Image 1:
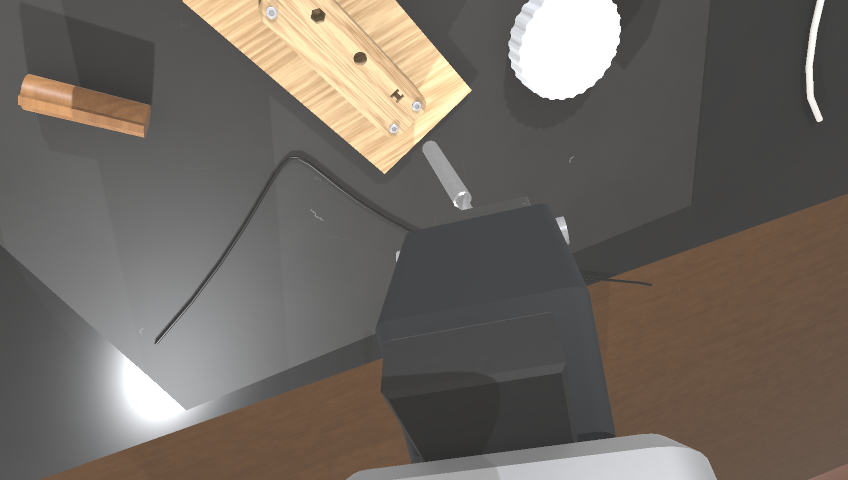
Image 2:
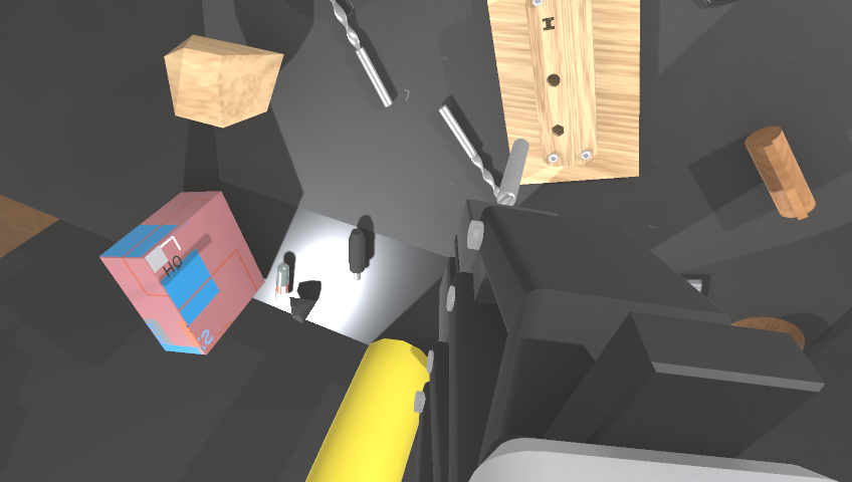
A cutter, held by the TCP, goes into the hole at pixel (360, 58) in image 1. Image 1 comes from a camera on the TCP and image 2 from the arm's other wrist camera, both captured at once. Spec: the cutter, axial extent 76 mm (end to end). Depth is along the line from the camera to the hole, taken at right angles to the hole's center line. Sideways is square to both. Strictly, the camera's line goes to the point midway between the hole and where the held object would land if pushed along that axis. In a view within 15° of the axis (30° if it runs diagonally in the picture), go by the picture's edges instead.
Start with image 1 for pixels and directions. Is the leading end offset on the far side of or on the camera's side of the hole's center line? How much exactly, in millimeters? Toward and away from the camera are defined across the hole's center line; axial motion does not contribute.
far side, 8.0 mm

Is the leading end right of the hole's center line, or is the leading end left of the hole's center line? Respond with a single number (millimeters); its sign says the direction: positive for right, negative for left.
5.4
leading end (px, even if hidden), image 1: [429, 147]
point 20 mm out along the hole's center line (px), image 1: [367, 72]
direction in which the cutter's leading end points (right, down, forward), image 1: [-0.26, -0.57, 0.78]
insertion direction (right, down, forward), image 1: [-0.26, -0.57, 0.78]
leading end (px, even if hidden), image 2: [521, 145]
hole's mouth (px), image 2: [553, 80]
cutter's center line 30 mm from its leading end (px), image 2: [508, 192]
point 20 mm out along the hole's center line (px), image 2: [550, 96]
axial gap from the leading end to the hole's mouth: 87.0 mm
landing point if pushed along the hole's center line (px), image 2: [544, 61]
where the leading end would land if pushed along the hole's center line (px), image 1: [379, 67]
